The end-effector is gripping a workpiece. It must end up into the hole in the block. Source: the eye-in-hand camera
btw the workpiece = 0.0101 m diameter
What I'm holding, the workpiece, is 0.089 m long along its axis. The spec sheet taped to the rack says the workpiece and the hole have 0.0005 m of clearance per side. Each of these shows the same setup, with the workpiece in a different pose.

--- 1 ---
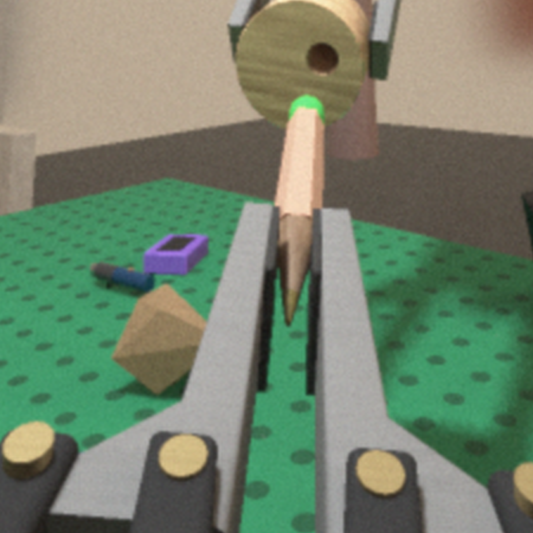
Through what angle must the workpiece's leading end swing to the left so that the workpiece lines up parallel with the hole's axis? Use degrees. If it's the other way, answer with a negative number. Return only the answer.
-9.3
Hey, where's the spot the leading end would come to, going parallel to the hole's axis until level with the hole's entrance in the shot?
[320, 89]

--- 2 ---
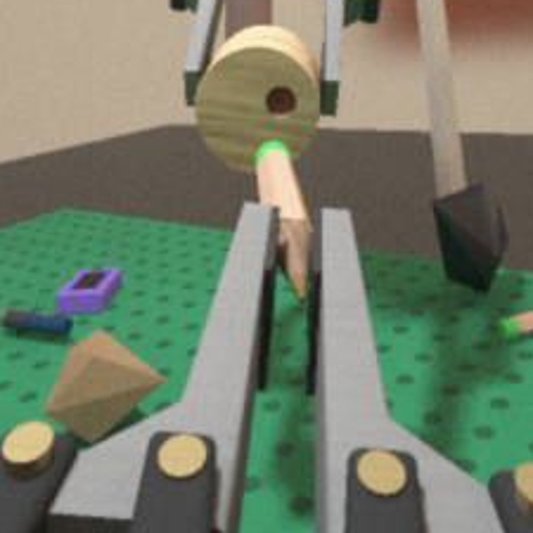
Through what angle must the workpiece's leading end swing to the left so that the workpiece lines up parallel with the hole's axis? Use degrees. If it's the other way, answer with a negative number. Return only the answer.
-5.2
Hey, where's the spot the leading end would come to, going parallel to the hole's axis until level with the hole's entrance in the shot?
[279, 119]

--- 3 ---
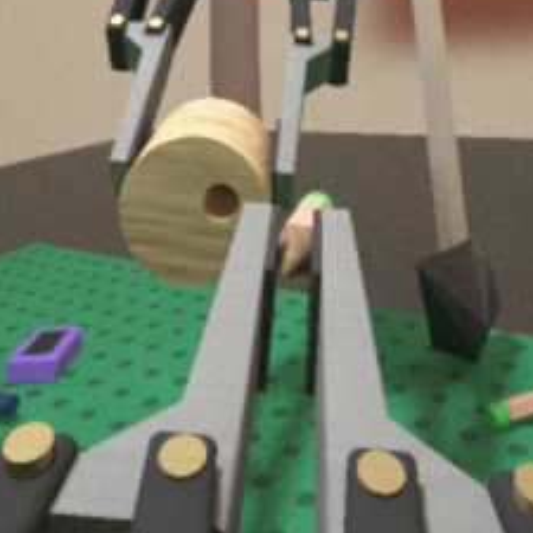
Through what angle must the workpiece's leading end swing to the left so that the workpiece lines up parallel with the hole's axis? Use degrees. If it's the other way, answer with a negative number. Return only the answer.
+6.3
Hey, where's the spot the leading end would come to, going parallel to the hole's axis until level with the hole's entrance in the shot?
[316, 208]

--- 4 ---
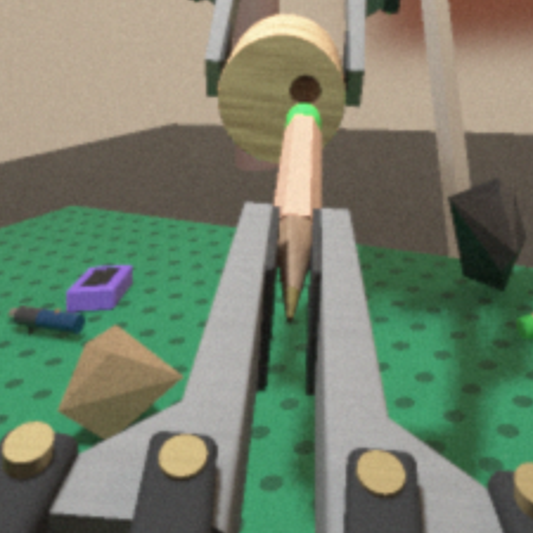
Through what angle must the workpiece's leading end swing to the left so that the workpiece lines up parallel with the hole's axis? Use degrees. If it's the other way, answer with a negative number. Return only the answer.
+0.2
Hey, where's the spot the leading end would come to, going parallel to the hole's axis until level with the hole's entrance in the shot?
[305, 91]

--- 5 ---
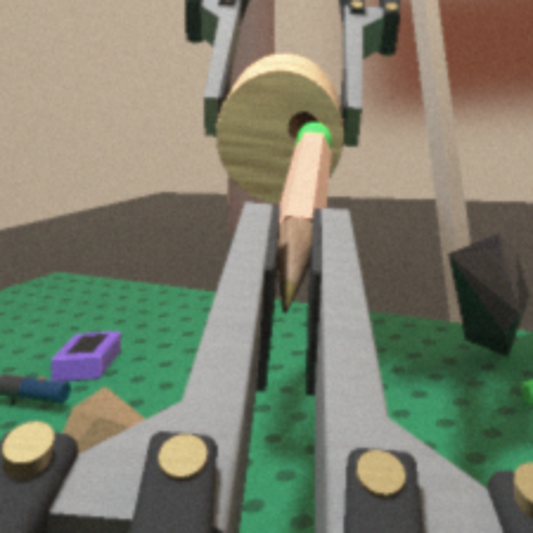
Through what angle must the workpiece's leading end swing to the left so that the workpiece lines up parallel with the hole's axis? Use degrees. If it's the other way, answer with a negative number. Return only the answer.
+3.3
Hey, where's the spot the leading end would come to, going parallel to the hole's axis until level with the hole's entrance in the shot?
[314, 114]

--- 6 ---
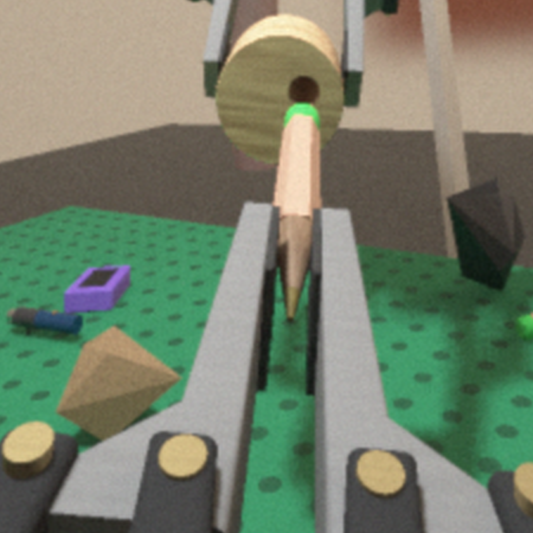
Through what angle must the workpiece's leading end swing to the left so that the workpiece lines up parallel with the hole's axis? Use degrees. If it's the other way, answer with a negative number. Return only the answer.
0.0
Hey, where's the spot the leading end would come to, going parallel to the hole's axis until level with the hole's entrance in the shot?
[303, 91]

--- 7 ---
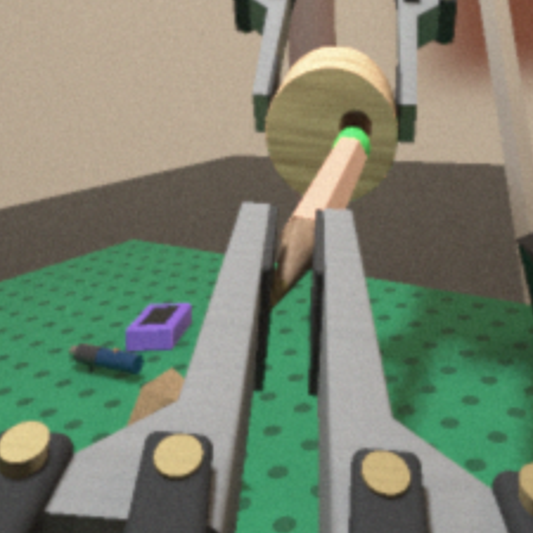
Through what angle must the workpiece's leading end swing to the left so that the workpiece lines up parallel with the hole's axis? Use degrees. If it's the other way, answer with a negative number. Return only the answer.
+7.0
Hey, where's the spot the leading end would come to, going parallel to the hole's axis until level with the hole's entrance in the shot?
[355, 121]

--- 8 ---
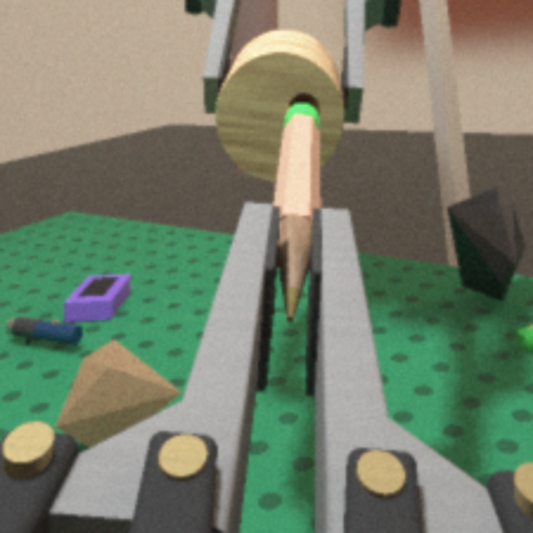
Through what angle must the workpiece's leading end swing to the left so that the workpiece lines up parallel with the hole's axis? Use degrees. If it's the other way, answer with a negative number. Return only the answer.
0.0
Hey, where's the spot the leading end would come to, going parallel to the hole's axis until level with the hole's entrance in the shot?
[303, 92]
